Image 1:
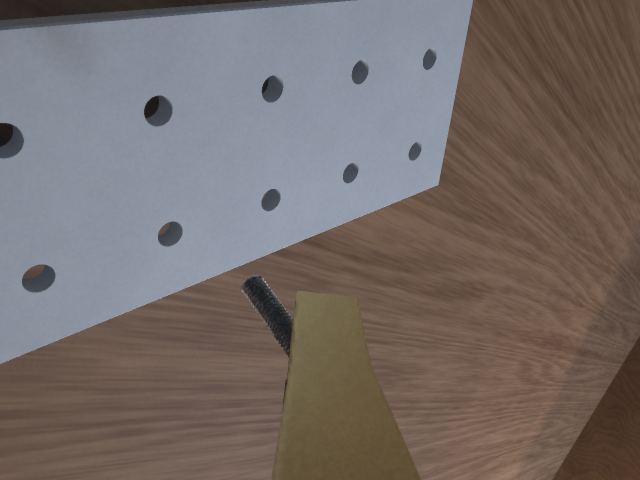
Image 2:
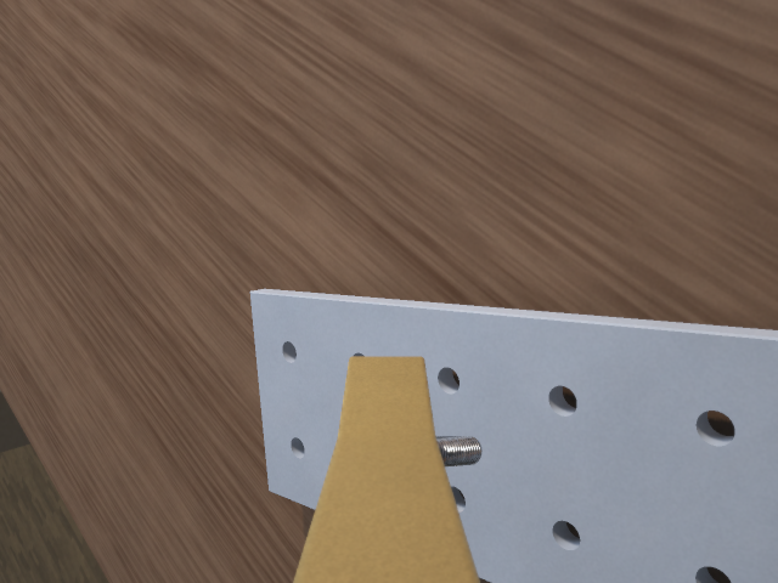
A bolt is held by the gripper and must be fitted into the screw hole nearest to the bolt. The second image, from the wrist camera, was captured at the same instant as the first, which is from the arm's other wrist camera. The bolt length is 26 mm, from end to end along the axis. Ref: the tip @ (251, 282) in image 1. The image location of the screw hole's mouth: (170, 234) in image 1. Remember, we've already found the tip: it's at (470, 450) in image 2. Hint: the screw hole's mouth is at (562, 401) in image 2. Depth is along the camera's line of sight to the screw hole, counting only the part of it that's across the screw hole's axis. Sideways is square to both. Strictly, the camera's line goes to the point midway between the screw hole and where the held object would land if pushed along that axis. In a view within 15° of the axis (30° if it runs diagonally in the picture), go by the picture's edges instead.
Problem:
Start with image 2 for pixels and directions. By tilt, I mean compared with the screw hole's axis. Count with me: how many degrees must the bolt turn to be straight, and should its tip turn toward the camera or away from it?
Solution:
13 degrees, toward the camera.
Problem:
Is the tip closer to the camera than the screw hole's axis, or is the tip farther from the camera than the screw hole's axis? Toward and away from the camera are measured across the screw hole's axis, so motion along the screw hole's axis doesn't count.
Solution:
Farther
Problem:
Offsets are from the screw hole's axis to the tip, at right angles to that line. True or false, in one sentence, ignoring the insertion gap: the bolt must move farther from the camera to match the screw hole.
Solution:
False, it must not move farther from the camera.
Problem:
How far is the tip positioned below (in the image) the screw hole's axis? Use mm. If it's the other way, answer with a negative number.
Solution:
0.0
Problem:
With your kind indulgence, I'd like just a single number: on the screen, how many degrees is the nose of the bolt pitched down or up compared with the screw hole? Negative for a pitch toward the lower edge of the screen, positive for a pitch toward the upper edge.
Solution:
-13°
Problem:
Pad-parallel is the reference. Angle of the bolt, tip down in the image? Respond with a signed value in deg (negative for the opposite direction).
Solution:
24
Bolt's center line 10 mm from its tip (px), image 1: (278, 320)
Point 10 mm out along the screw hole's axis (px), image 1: (193, 253)
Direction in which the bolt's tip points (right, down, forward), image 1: [-0.57, -0.68, 0.46]
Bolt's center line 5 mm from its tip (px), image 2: (454, 451)
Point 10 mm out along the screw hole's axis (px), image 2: (536, 414)
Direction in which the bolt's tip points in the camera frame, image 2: [0.63, 0.15, 0.76]
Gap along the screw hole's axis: 28.2 mm
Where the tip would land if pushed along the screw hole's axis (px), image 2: (552, 406)
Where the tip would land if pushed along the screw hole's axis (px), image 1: (178, 225)
